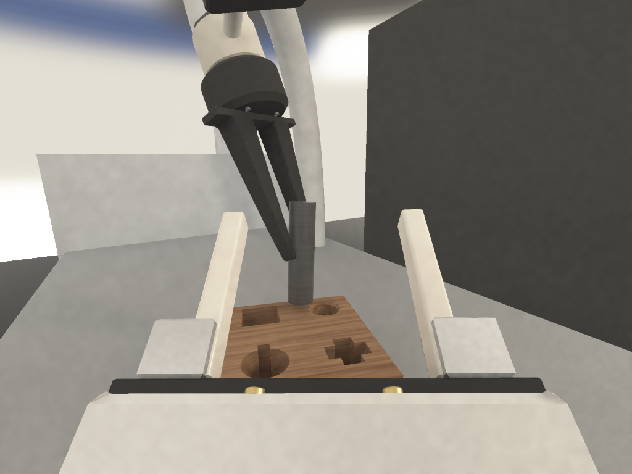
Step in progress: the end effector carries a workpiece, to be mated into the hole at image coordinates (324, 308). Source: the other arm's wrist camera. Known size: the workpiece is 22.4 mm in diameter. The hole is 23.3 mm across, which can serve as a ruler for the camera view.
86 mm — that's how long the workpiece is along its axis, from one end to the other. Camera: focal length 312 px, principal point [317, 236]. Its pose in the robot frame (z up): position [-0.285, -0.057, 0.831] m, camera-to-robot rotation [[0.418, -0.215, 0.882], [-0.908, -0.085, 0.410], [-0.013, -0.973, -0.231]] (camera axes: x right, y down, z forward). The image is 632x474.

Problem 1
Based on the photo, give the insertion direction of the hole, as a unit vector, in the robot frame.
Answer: [0.00, 0.00, -1.00]
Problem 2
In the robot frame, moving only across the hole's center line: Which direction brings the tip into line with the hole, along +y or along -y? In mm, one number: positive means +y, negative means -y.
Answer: -18
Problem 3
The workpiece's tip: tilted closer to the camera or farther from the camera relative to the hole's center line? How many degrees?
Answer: closer, 4 degrees
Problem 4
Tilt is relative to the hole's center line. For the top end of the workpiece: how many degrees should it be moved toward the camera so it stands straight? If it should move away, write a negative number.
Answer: +4°
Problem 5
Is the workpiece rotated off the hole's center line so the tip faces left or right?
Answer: left
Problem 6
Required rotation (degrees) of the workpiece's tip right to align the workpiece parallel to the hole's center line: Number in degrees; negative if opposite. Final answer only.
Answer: 3
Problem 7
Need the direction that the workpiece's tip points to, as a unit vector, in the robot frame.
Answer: [-0.09, 0.01, -1.00]
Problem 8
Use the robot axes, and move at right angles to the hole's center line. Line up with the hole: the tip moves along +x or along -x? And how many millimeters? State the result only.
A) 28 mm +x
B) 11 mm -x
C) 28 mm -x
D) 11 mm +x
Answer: D
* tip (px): [300, 300]
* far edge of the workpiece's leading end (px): [300, 296]
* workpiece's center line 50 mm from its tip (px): [301, 244]
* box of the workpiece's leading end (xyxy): [287, 296, 313, 305]
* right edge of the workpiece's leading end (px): [313, 300]
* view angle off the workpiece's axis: 69 degrees
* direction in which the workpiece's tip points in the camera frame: [-0.03, 0.99, 0.16]
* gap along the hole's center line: 8 mm
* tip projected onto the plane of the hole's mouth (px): [300, 309]
